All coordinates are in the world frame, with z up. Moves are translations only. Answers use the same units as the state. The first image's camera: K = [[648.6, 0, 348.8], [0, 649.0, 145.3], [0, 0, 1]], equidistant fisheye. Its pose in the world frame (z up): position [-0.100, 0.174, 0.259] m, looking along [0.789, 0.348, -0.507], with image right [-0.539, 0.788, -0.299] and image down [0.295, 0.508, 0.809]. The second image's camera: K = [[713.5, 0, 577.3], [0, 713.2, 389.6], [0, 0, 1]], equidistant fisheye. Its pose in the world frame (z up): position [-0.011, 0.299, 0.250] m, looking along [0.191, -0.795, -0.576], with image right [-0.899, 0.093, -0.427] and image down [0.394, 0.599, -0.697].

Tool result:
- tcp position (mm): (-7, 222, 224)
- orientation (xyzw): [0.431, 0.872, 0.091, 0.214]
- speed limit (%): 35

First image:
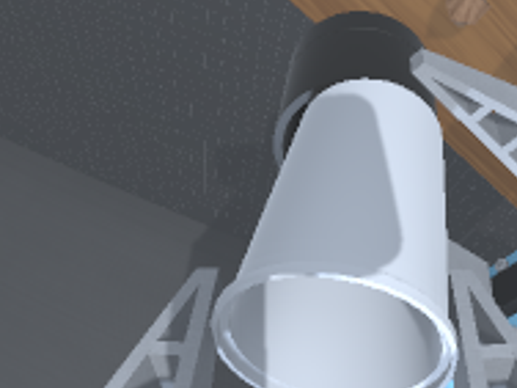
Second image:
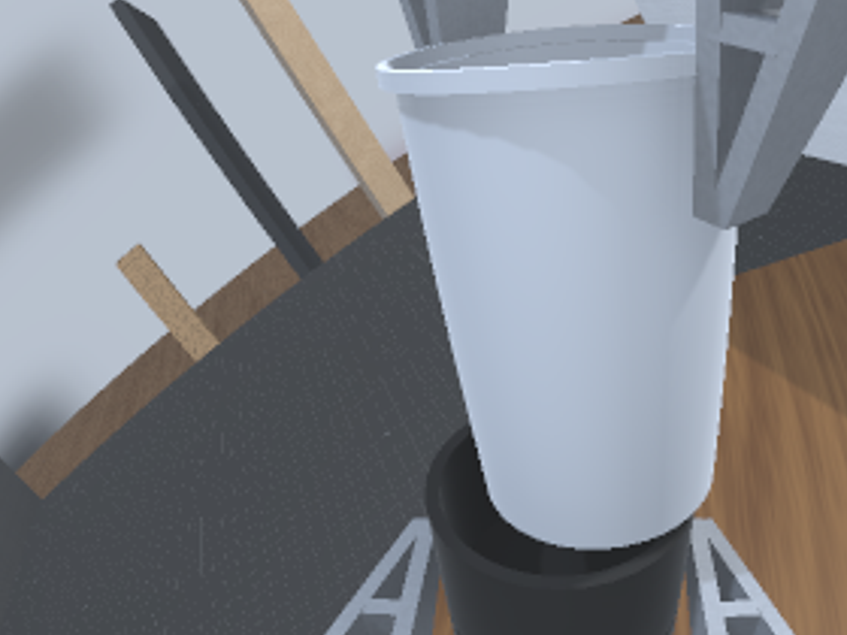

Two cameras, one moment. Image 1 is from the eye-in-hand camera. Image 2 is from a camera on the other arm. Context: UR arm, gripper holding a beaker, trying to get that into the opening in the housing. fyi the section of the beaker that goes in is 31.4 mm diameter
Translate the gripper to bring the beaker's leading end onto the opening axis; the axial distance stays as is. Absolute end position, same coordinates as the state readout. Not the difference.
(-2, 222, 226)
